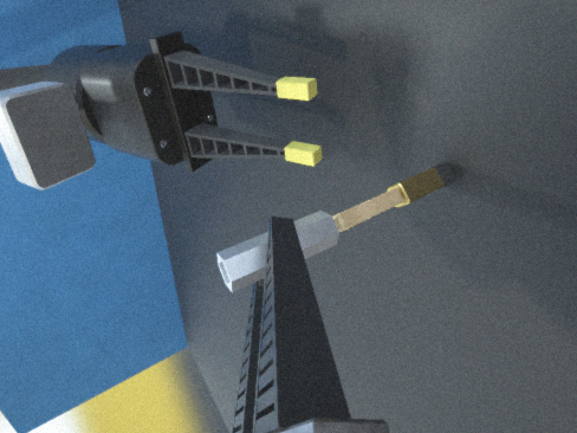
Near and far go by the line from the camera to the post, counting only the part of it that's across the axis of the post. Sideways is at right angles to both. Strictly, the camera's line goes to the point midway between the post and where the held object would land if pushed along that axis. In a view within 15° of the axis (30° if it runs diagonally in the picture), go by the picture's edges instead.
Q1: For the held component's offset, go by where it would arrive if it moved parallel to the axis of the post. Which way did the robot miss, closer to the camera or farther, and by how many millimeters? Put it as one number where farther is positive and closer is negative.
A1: -1.4 mm
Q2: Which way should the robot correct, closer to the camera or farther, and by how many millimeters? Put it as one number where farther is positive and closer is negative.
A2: +1.4 mm
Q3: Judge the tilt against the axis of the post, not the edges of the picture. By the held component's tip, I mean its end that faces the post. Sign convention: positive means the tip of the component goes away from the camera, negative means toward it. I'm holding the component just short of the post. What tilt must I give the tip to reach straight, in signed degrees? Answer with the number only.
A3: 5
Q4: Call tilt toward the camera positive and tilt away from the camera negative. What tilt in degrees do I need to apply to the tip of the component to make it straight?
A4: -5°
